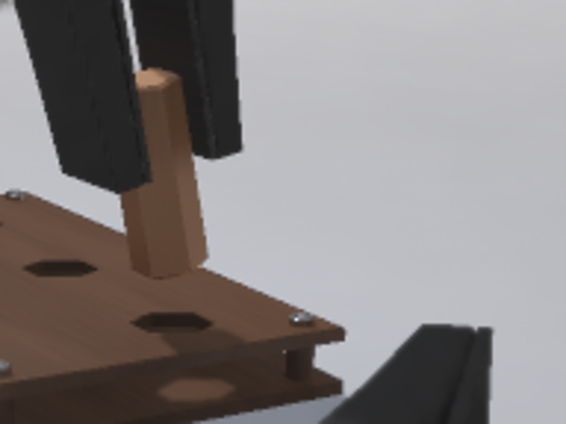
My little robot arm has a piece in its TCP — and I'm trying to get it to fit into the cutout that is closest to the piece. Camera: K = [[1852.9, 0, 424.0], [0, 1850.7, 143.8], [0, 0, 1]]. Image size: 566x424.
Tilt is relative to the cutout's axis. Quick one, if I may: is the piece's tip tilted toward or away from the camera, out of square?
Away
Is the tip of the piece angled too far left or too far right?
Too far right
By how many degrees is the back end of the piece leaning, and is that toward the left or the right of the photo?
9.7°, toward the left.
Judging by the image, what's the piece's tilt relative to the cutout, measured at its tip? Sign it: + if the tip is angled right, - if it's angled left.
9.7°
